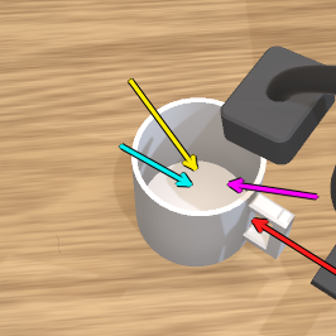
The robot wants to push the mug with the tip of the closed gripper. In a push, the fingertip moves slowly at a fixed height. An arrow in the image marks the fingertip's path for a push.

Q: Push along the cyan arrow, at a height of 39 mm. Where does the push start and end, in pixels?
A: From [121, 146] to [189, 184]

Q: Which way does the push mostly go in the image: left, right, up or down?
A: right

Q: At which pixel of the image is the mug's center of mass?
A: [203, 193]

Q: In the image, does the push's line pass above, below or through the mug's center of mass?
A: Through it

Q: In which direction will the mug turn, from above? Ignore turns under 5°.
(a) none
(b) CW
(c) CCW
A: a
